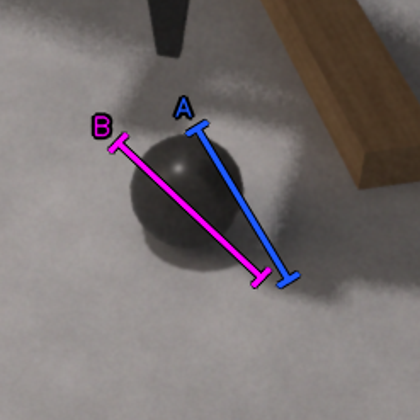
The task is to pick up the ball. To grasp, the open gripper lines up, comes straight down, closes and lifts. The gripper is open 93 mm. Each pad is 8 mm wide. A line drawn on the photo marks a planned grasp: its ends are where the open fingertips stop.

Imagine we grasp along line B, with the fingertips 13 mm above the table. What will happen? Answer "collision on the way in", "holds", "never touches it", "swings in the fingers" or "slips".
holds
